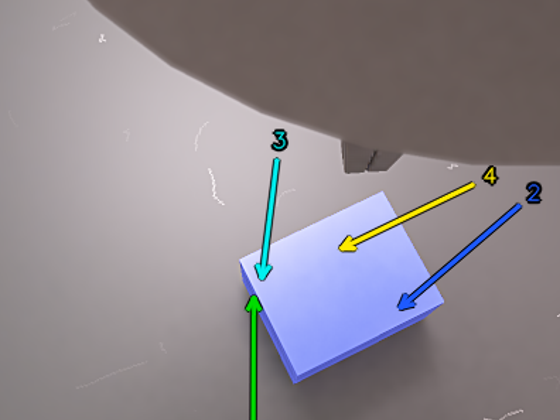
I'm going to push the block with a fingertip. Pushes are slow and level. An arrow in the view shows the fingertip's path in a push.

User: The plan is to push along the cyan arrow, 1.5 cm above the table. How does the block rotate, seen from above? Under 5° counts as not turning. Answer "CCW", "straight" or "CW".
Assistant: CCW

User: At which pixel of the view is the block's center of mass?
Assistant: (336, 290)

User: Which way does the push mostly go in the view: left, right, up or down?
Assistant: down
